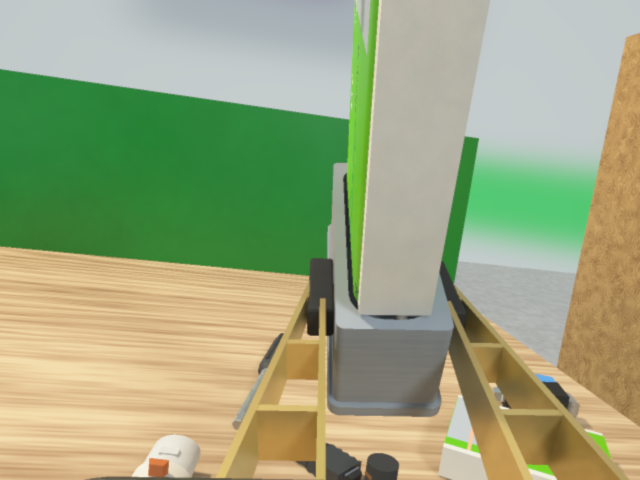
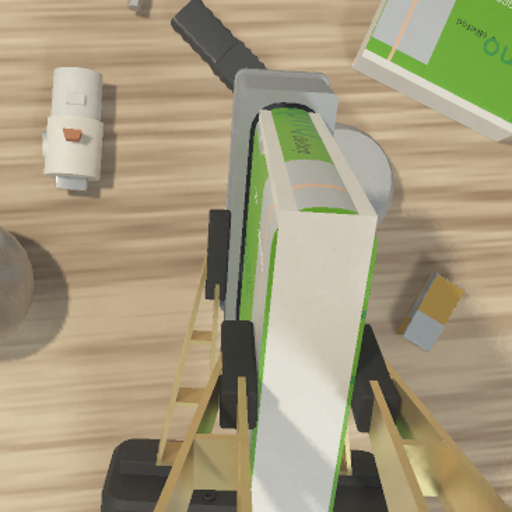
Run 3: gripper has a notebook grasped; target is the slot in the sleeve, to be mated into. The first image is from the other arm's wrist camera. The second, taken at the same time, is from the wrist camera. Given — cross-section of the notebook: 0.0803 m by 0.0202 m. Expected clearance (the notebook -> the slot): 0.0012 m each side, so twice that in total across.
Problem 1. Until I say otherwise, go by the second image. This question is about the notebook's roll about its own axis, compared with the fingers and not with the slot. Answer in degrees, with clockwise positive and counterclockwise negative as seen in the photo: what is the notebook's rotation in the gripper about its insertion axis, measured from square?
+2°

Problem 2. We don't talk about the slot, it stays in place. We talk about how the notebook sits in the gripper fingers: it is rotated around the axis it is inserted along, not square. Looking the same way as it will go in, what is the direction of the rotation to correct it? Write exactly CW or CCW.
CCW
